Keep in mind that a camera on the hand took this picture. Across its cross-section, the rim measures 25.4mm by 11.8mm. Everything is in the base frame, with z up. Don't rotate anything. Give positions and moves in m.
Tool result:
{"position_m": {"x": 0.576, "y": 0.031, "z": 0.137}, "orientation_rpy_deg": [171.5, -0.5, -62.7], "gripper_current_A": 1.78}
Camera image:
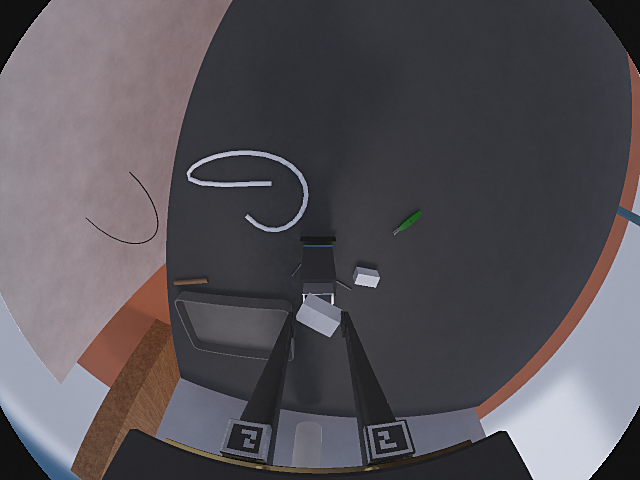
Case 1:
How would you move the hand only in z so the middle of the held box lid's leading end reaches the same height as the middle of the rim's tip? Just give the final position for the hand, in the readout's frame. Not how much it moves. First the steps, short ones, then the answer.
Now at {"x": 0.576, "y": 0.031, "z": 0.137}
Move by {"x": 0.000, "y": 0.000, "z": -0.015}
x: 0.576 + 0.000 = 0.576
y: 0.031 + 0.000 = 0.031
z: 0.137 - 0.015 = 0.122
Answer: {"x": 0.576, "y": 0.031, "z": 0.122}
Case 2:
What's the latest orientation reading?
[171.5, -0.5, -62.7]
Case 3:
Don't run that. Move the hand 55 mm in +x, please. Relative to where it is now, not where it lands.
{"x": 0.055, "y": 0.000, "z": 0.000}
